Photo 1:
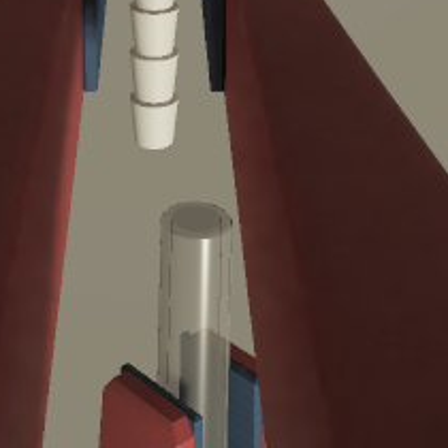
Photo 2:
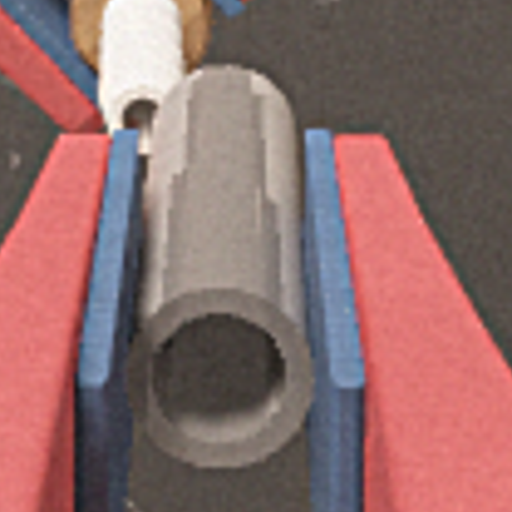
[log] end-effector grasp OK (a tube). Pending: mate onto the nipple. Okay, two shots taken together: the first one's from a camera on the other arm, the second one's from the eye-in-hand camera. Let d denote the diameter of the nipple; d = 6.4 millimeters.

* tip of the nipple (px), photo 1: (153, 139)
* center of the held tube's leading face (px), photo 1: (196, 218)
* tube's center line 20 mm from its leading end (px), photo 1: (193, 367)
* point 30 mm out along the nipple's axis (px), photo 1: (153, 361)
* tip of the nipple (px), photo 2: (142, 119)
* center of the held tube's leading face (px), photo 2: (224, 135)
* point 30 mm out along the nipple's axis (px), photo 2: (144, 278)
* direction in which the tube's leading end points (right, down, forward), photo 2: [0.01, -0.16, 0.99]
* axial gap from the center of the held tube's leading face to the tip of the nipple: 11.4 mm
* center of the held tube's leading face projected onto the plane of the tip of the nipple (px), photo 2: (218, 83)
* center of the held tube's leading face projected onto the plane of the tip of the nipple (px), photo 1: (196, 134)

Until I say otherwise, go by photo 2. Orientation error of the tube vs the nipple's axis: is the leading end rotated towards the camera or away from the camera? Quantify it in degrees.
away, 0.8°

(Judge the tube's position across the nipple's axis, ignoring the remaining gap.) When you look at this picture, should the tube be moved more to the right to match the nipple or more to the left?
left

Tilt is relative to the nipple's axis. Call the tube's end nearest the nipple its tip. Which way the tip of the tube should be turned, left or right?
It should be turned to the left.

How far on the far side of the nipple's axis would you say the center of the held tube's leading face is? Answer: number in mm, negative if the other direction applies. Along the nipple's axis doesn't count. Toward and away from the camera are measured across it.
-2.2

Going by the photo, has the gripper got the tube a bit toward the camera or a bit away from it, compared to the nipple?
A bit toward the camera, 2.2 mm.

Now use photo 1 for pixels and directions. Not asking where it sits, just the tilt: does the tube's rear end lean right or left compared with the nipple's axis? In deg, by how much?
left, 1.3°

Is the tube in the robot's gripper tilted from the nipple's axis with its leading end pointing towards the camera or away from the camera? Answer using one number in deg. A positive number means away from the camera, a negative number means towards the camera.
2.1
